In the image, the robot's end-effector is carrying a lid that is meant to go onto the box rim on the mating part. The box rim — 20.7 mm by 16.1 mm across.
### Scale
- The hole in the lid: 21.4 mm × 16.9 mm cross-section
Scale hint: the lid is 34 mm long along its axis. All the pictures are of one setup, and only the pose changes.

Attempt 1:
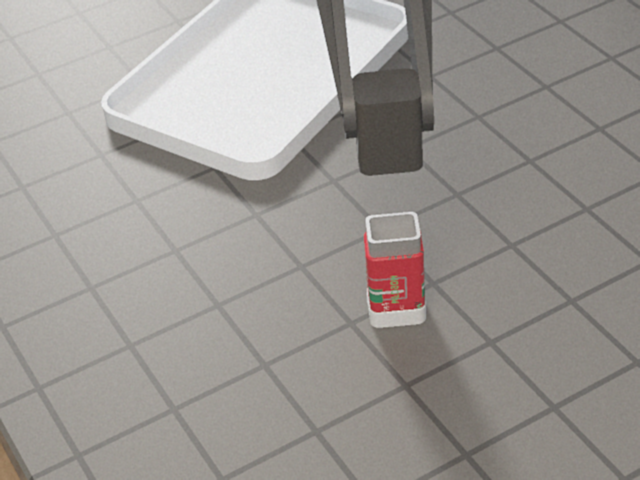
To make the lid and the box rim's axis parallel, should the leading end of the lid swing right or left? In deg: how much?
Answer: 0°
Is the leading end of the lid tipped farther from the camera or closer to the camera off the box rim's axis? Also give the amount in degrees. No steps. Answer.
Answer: 0°
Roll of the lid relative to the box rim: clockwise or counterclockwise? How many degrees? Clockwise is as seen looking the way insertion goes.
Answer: 0°
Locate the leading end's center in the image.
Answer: (389, 157)

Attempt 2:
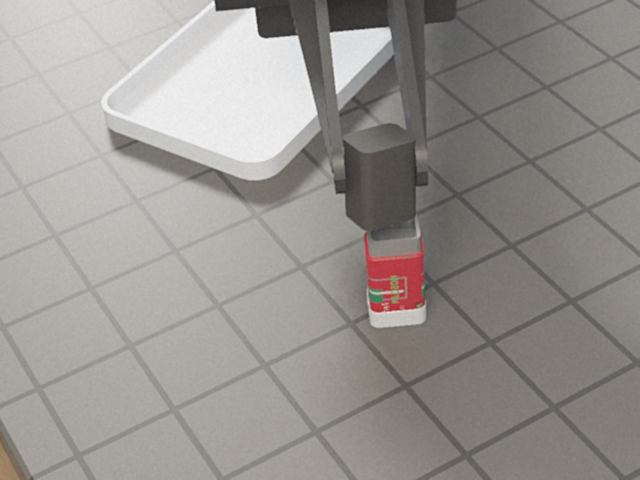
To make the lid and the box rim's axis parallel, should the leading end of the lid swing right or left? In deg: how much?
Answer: 2° right
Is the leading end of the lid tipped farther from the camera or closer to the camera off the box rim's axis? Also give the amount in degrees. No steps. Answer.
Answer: 13° closer
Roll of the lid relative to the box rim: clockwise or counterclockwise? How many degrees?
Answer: 26° counterclockwise
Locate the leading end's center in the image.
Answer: (380, 215)

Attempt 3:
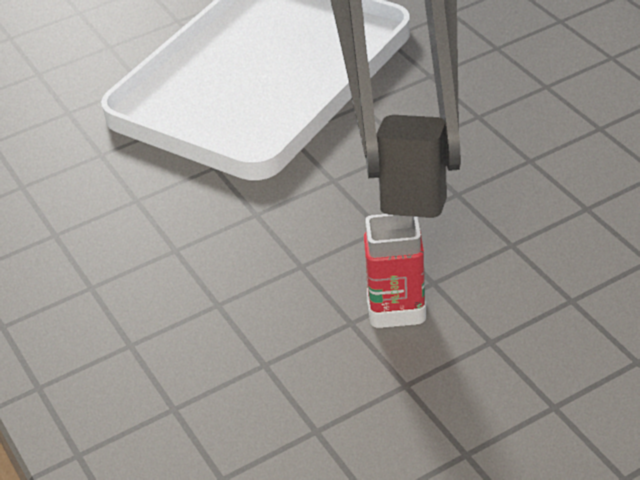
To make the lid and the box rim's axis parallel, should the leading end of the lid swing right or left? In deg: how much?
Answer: 0°
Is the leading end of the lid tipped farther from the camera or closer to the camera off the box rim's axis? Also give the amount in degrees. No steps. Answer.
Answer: 10° closer
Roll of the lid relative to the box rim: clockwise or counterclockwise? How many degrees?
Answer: 17° clockwise
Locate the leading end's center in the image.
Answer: (413, 203)

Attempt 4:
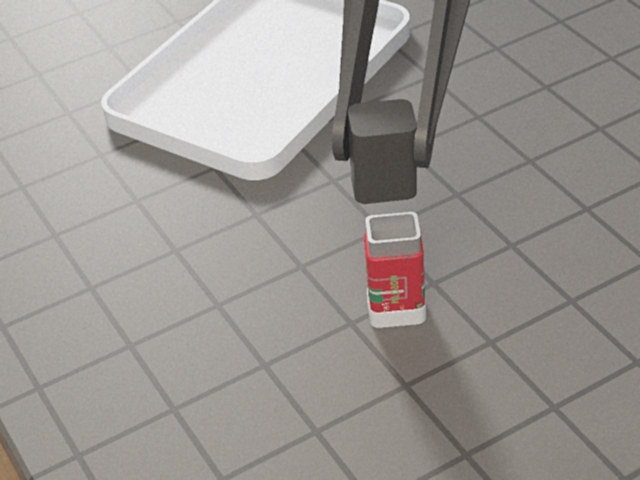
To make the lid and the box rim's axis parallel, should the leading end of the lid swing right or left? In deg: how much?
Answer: 1° right
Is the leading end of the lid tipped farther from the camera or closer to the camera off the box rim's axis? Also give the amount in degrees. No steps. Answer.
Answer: 1° farther
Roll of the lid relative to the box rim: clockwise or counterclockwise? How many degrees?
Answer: 3° counterclockwise
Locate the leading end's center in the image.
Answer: (383, 185)

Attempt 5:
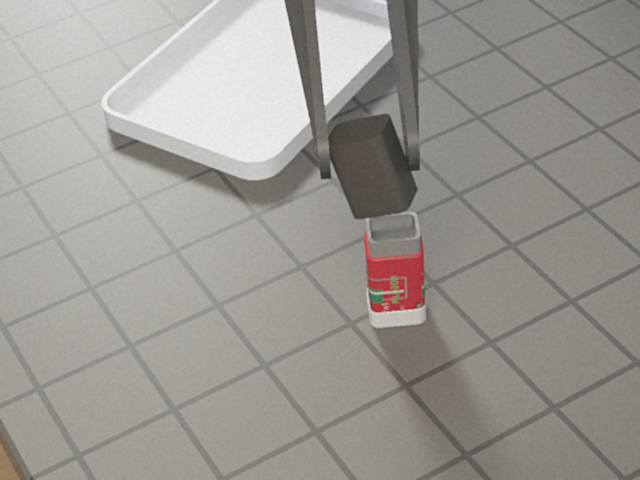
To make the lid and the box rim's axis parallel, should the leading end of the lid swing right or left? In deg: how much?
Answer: 17° left
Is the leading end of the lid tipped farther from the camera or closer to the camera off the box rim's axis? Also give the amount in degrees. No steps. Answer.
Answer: 13° closer
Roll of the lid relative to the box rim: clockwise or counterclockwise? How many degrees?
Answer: 19° clockwise
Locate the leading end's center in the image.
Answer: (385, 203)

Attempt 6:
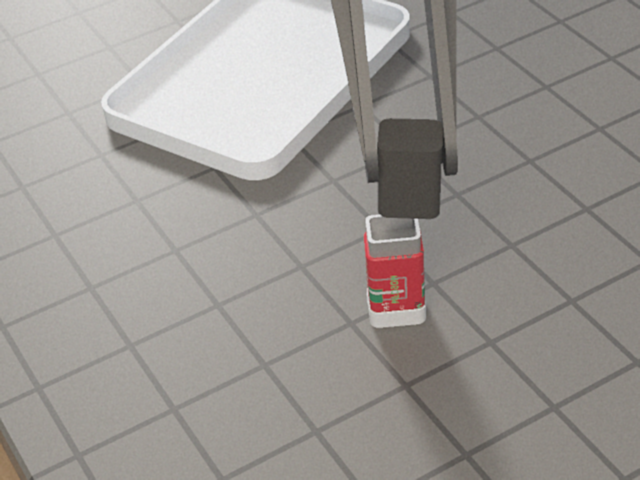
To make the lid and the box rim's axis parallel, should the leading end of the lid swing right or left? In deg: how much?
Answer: 2° right
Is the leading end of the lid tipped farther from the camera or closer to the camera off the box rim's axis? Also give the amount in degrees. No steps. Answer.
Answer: 0°
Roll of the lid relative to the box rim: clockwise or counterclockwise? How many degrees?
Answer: 9° clockwise
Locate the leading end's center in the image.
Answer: (409, 202)
